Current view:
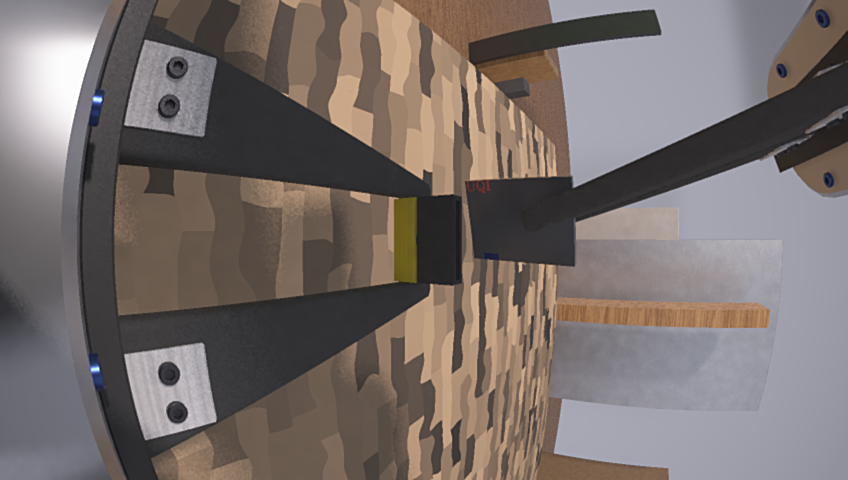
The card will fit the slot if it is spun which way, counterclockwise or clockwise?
clockwise
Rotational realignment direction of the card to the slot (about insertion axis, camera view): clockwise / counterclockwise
clockwise
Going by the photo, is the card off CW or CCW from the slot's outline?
It's off 16.9° CCW.
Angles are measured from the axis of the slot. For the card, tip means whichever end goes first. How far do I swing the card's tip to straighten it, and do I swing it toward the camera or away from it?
4.8°, toward the camera
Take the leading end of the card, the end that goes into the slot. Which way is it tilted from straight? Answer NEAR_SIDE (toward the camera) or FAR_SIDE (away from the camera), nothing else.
FAR_SIDE
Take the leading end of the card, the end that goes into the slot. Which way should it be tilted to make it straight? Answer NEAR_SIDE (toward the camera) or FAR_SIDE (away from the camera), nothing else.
NEAR_SIDE
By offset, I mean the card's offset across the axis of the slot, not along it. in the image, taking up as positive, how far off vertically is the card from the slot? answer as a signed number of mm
+6.1 mm
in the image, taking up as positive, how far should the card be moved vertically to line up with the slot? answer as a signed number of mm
-6.1 mm
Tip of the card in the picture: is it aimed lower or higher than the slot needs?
higher
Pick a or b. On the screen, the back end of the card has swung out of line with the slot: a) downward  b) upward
a
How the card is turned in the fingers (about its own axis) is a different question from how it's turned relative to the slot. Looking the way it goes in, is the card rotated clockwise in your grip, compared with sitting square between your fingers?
No
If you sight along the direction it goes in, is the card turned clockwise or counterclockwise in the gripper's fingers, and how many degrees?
Counterclockwise, 17.3 degrees
